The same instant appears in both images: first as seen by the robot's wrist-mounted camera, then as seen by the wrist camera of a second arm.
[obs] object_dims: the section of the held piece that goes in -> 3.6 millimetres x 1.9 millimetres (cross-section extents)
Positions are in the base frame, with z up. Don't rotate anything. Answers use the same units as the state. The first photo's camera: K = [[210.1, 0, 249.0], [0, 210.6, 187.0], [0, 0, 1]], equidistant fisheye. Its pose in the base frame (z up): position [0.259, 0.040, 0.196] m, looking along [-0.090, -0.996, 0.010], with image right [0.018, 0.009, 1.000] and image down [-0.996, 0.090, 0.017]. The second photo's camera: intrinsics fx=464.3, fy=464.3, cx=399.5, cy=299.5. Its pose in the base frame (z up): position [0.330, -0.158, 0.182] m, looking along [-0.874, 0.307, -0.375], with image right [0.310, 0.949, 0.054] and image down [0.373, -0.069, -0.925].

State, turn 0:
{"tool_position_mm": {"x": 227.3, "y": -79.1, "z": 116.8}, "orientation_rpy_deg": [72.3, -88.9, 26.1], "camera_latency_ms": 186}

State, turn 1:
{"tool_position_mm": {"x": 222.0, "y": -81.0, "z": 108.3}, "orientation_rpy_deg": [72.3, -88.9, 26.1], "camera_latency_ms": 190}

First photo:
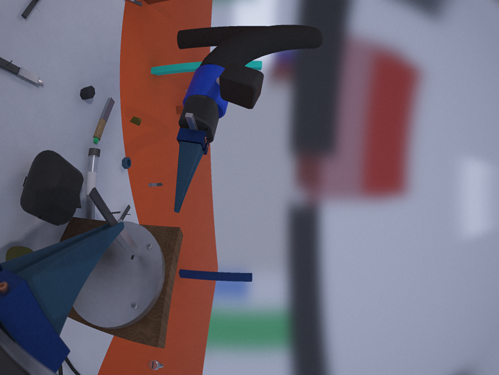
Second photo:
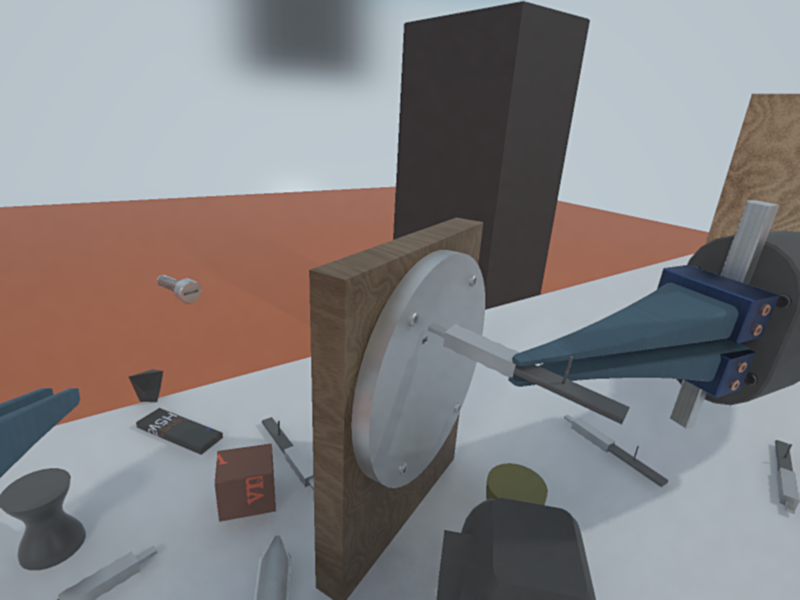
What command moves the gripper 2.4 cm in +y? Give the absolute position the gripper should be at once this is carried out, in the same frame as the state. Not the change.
{"x": 222.0, "y": -57.0, "z": 108.3}

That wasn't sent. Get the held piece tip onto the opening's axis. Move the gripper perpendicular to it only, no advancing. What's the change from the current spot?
{"x": -0.6, "y": 0.7, "z": -6.8}
